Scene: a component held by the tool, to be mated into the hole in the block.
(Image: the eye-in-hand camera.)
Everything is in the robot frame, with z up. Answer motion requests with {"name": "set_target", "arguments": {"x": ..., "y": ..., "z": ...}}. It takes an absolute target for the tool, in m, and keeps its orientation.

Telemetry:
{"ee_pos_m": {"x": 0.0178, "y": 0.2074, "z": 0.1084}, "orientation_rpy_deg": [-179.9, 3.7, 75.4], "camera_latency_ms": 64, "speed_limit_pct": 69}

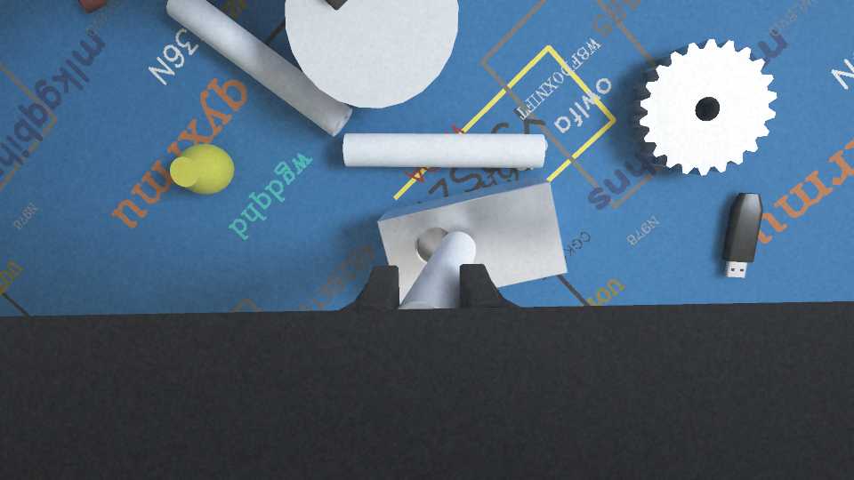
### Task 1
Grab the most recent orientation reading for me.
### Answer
[-179.9, 3.7, 75.4]

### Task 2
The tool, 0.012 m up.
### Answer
{"name": "set_target", "arguments": {"x": 0.0178, "y": 0.2074, "z": 0.1204}}
